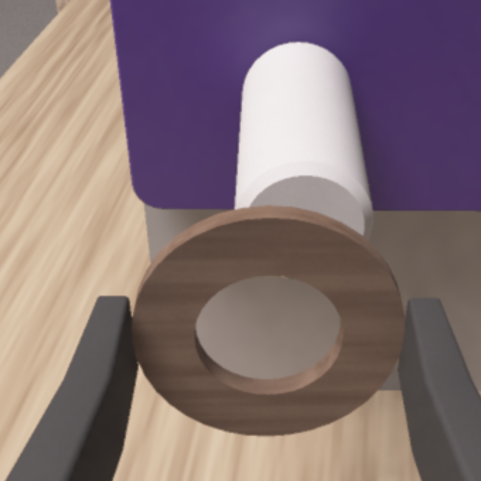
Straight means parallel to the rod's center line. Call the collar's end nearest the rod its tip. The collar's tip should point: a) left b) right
b

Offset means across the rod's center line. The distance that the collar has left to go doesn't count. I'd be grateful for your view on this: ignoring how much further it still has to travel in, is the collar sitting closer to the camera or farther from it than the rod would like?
farther

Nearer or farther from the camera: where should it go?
nearer

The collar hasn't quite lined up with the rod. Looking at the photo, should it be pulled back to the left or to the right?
It should be pulled back to the right.

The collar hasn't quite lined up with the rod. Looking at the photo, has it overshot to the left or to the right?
It has overshot to the left.

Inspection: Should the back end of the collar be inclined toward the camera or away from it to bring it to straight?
The back end should be inclined 3° away from the camera.
